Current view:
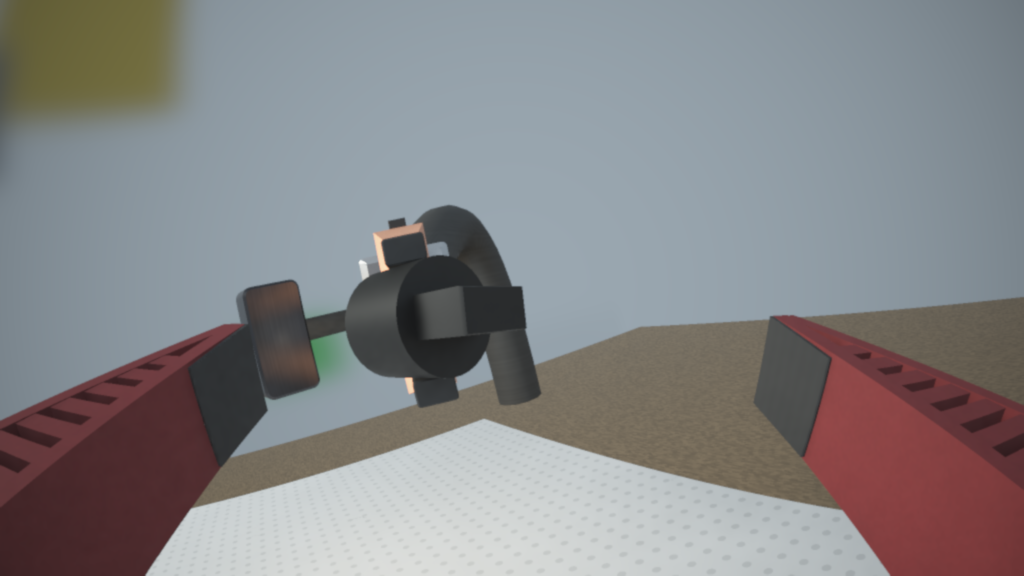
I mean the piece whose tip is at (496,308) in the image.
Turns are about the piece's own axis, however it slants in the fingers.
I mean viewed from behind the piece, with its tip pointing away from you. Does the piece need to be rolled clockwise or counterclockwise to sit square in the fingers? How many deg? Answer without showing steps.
Clockwise, 9 degrees
